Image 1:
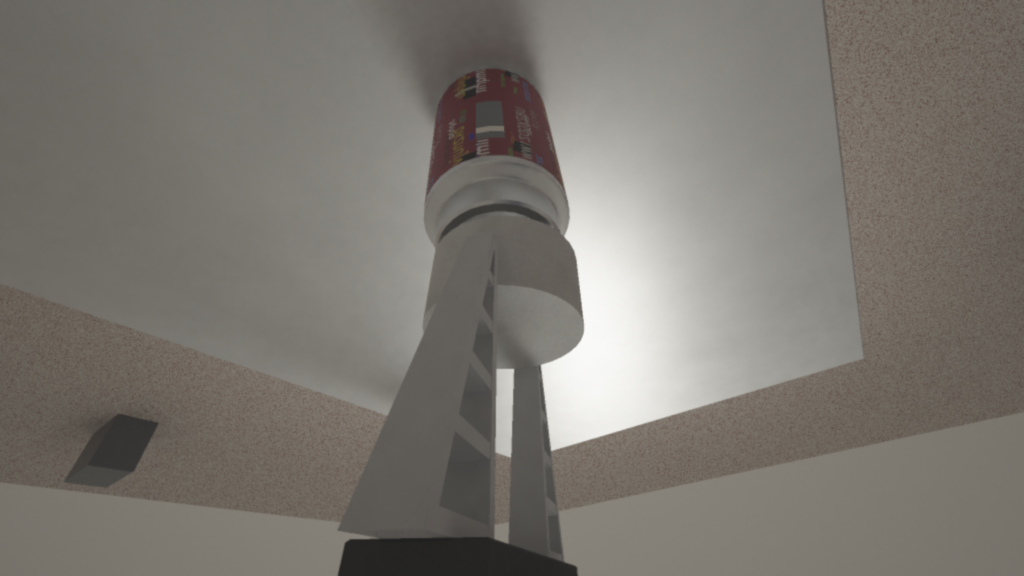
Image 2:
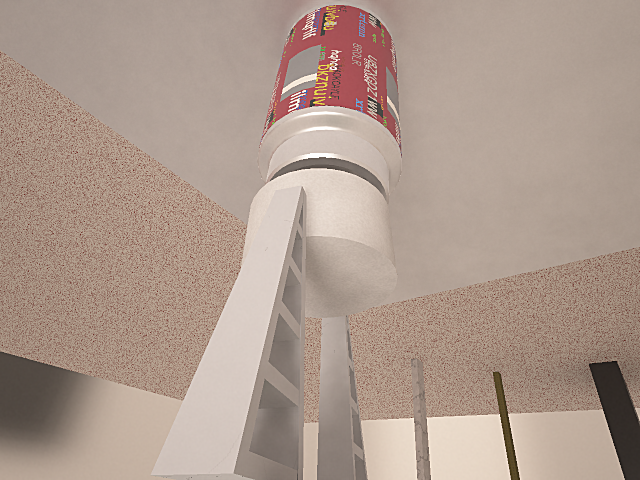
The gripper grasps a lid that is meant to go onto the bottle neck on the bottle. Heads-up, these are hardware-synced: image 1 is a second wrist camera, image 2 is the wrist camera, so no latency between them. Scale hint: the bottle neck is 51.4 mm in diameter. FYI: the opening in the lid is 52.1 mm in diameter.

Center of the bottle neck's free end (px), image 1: (499, 252)
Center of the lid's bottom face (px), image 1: (505, 267)
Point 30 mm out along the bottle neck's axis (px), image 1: (502, 312)
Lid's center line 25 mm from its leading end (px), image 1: (503, 322)
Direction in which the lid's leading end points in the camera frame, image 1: [0.01, -0.80, 0.60]
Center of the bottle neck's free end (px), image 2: (326, 201)
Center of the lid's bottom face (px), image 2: (319, 219)
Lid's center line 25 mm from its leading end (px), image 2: (318, 272)
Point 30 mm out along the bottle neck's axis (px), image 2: (320, 263)
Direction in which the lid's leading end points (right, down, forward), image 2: [0.01, -0.80, 0.60]
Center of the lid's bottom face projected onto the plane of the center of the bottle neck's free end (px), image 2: (321, 202)
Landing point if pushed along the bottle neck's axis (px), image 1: (504, 251)
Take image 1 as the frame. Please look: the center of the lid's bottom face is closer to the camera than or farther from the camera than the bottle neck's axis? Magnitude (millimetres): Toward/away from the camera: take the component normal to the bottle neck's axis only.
0 mm
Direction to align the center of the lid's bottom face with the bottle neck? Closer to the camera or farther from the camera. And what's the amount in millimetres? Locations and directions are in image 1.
0 mm
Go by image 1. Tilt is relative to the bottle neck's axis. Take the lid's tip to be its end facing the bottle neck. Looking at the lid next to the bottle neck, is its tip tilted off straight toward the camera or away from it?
Its tip is tilted off toward the camera.
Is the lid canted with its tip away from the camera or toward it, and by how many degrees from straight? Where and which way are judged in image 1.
Tip toward the camera, 3°
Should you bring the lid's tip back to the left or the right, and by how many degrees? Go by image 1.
The left, 4°
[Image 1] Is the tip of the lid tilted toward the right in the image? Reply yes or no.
yes
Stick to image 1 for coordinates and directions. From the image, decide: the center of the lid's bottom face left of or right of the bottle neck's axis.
Right
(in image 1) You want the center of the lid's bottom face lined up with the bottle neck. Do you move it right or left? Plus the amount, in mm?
Left, 2 mm
